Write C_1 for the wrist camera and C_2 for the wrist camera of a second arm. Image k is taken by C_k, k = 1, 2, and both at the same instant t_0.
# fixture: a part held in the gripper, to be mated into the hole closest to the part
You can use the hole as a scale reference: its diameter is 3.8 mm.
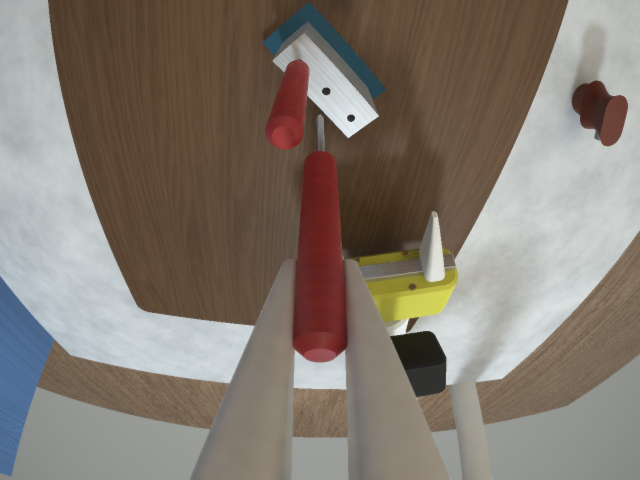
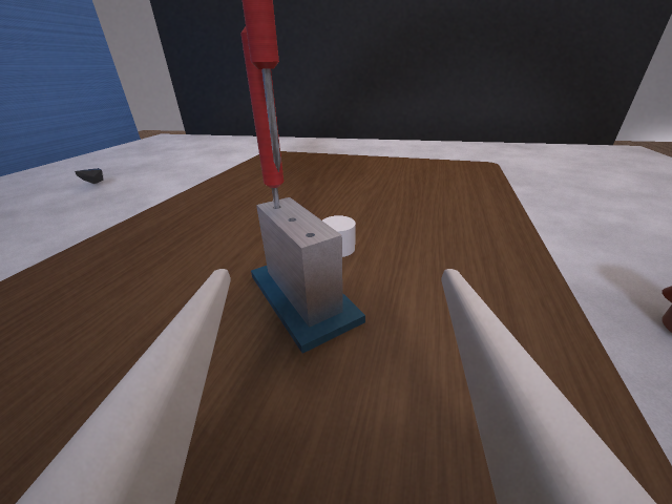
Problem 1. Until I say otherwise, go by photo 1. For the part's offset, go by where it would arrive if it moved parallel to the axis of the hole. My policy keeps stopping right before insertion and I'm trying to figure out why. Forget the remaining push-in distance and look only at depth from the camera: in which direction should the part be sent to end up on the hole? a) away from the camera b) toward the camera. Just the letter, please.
b

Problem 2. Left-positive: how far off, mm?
2.8 mm

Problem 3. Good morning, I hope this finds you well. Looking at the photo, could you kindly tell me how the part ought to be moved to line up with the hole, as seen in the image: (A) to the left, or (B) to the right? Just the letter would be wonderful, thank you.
B

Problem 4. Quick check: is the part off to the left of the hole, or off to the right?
It's off to the left.
